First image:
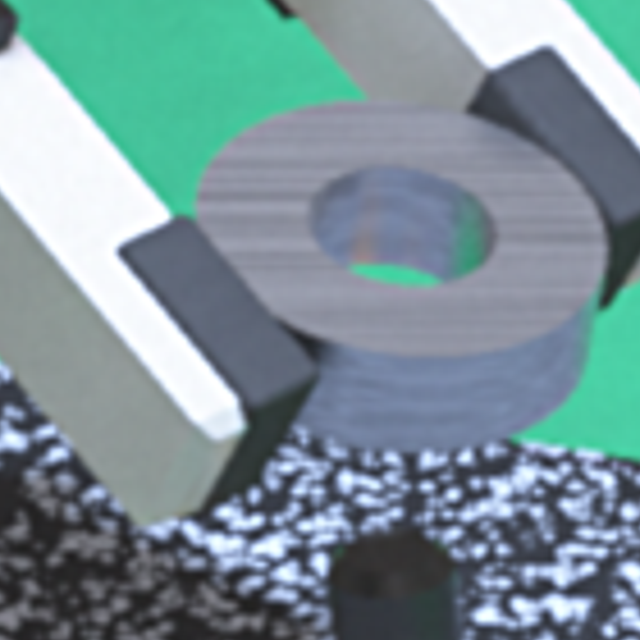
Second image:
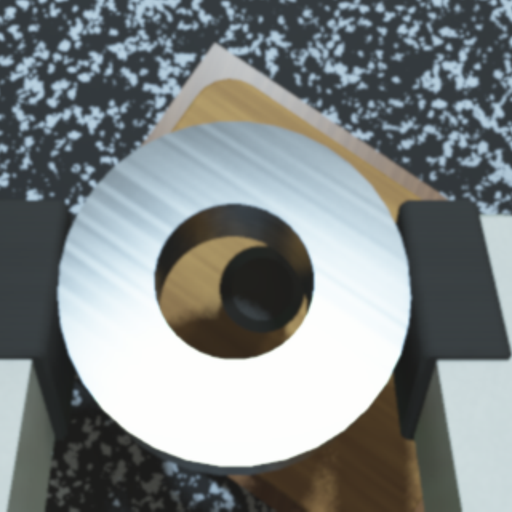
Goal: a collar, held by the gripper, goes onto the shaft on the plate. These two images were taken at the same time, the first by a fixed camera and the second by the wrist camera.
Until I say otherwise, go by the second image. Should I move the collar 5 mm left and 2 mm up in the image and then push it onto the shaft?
Not yet. That move goes the wrong way. Swing the collar's rear end 15° down in the image, pivoting on its leading end. Shift the collar 5 mm right and 2 mm up in the image. Then slide it straight on.
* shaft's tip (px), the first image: [389, 549]
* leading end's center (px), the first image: [388, 323]
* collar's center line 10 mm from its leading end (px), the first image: [399, 248]
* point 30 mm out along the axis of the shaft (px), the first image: [368, 297]
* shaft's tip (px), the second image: [262, 288]
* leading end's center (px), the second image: [233, 307]
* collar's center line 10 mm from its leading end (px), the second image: [234, 286]
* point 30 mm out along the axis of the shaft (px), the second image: [269, 288]
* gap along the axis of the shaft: 24 mm
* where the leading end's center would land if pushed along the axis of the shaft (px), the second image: [233, 304]
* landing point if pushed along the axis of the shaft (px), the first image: [405, 525]
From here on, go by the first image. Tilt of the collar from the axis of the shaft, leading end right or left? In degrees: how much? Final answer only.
10° left
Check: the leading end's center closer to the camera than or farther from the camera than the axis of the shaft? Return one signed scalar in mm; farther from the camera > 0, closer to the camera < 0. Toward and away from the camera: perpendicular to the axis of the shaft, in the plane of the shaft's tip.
5
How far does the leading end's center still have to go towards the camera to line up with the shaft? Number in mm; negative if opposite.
5
